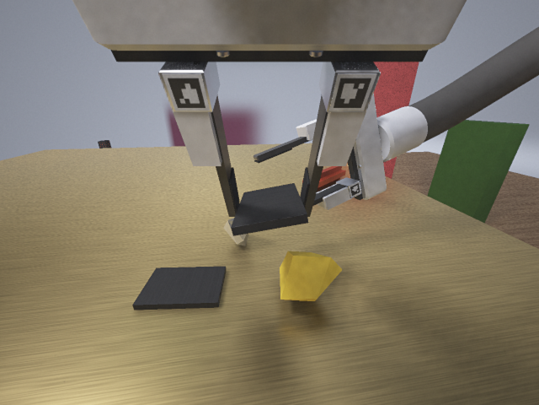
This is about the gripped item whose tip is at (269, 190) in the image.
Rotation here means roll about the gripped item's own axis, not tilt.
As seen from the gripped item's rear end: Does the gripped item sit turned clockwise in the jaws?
No
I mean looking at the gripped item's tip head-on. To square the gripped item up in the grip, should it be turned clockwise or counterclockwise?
Counterclockwise
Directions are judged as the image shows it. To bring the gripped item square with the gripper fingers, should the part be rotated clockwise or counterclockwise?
Clockwise
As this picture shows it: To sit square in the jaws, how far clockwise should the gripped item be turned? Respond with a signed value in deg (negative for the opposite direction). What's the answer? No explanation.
11
